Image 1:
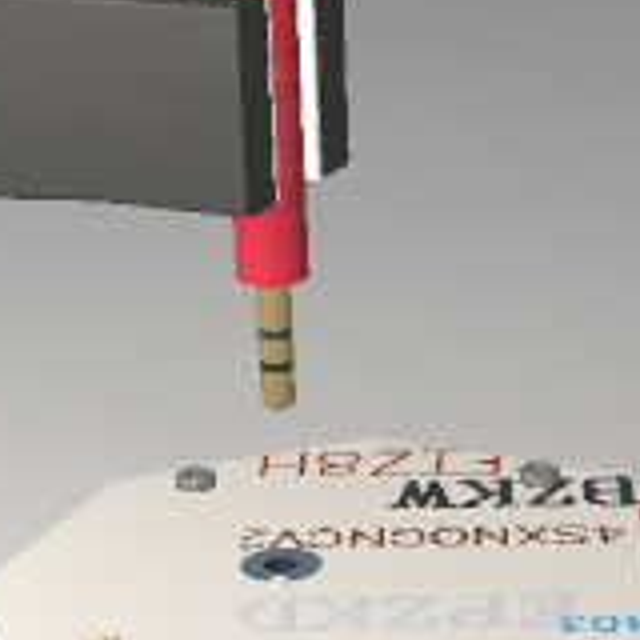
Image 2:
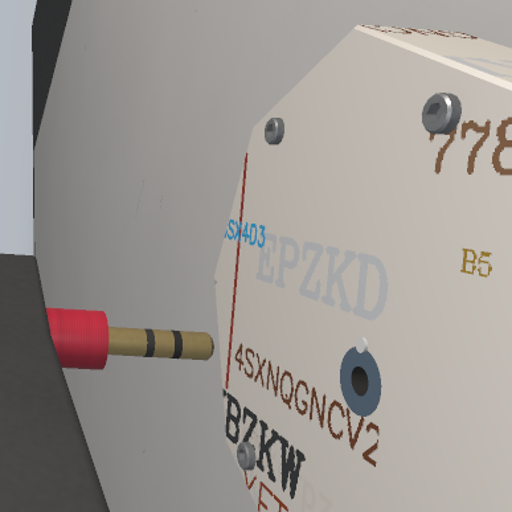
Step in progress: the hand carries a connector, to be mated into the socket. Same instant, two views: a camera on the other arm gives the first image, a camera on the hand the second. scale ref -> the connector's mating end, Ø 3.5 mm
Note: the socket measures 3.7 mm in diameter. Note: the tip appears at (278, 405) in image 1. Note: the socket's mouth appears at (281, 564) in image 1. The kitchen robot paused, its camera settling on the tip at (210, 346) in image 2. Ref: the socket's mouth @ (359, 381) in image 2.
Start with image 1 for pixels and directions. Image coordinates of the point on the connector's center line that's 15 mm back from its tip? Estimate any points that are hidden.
(272, 265)

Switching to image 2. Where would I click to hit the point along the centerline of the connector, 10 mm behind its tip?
(132, 342)

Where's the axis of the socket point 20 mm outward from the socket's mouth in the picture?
(205, 372)

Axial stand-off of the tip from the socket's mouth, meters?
0.0194 m

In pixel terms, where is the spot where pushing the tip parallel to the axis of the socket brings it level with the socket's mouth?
(358, 355)

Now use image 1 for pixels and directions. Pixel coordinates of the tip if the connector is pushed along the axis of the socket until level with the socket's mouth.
(287, 577)

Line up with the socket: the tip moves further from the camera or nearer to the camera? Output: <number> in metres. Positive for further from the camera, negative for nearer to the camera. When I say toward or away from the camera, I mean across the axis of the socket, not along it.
0.0032

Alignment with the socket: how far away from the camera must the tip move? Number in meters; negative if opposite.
0.0032
